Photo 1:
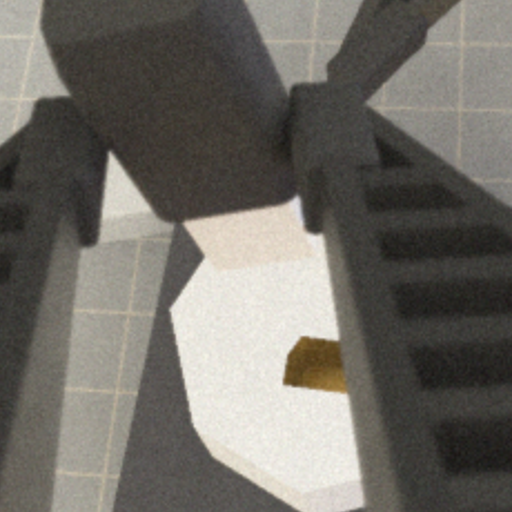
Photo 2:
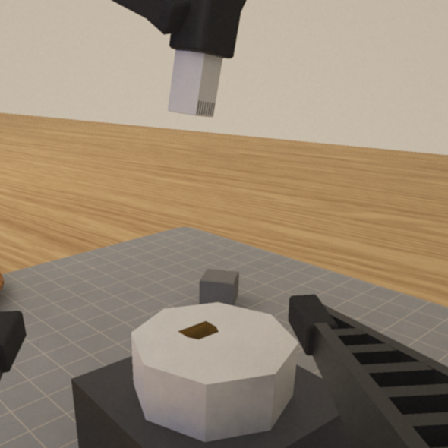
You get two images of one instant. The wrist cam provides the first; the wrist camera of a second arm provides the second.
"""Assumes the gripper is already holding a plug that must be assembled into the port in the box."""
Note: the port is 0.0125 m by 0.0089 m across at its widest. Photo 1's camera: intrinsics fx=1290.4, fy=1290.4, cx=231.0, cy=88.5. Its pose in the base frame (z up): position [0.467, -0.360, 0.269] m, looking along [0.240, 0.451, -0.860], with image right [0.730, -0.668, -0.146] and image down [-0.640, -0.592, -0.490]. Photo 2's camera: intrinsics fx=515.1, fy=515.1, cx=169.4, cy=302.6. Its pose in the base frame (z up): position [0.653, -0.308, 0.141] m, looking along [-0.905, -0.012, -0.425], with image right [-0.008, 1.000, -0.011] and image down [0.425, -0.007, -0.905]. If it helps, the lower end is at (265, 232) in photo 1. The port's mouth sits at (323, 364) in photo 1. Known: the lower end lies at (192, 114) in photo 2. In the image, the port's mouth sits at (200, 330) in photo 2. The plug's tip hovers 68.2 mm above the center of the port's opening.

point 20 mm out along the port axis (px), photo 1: (312, 324)
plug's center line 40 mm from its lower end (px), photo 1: (156, 43)
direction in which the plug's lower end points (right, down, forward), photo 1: [0.28, 0.54, 0.79]
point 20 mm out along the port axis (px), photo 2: (201, 275)
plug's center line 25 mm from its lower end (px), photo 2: (206, 16)
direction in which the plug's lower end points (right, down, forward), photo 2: [-0.14, 0.92, 0.38]
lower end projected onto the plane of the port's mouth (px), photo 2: (191, 324)
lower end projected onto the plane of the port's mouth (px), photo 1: (316, 395)
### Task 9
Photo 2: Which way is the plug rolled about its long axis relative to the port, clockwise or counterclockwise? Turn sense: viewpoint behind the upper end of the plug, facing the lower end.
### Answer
counterclockwise
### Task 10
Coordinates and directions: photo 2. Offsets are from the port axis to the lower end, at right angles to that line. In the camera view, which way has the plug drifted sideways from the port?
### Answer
To the left
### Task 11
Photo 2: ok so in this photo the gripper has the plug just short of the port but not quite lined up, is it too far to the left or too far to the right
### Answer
too far to the left
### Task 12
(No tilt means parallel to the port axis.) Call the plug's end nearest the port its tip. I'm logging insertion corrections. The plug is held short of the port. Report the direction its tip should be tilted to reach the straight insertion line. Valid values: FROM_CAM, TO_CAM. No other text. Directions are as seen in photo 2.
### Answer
FROM_CAM
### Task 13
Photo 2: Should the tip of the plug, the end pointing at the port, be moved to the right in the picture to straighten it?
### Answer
Yes
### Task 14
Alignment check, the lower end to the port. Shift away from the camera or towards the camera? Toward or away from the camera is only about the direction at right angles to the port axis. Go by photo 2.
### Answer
towards
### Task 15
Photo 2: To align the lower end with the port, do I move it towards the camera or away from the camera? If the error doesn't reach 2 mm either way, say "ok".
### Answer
towards
